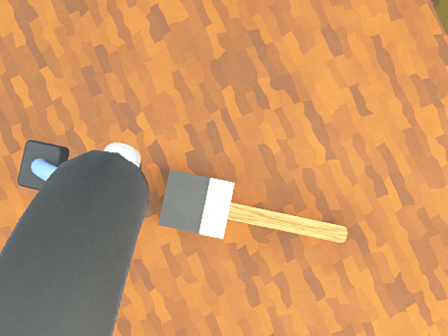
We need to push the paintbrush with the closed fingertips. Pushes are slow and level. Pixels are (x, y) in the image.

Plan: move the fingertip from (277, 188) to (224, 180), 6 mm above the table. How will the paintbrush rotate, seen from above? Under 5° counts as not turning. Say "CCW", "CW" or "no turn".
CCW

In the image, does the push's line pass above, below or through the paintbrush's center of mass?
Above it

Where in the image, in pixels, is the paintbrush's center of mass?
(230, 210)

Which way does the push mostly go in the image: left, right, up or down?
left
